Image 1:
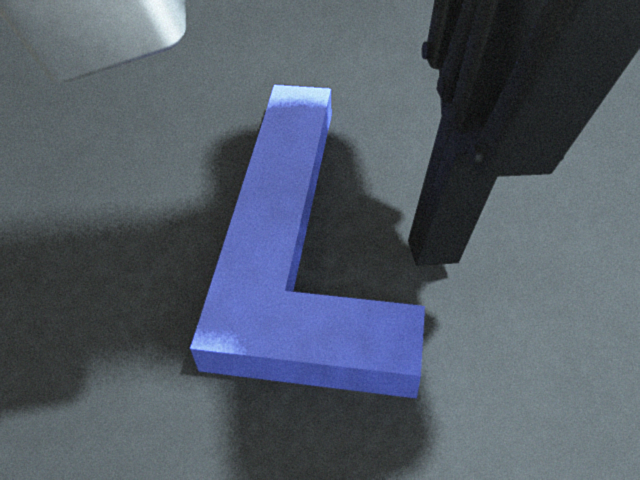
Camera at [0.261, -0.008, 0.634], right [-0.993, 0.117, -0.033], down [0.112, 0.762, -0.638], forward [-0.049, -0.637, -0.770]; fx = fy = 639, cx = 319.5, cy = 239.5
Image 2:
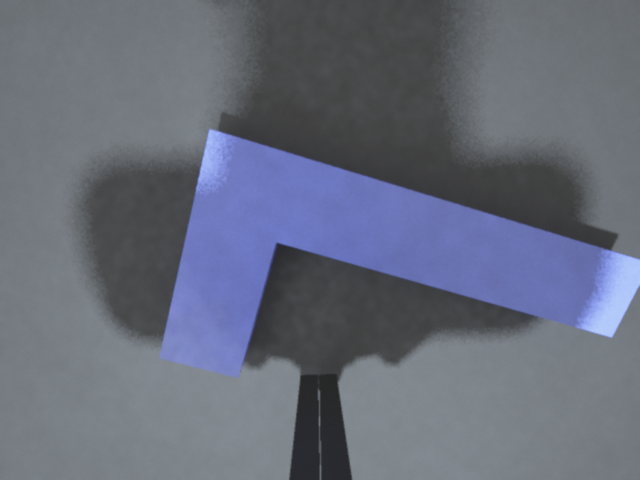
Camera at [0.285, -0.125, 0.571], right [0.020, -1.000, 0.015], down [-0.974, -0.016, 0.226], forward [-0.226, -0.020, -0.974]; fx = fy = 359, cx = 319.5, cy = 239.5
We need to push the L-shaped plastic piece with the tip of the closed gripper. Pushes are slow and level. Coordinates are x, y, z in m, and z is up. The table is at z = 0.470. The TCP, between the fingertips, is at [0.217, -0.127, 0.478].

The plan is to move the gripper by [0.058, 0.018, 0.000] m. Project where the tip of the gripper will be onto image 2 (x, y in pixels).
[254, 197]

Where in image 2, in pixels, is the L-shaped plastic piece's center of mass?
[367, 250]

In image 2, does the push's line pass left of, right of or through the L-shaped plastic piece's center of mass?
Left of it

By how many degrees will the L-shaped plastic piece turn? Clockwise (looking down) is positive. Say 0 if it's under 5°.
20
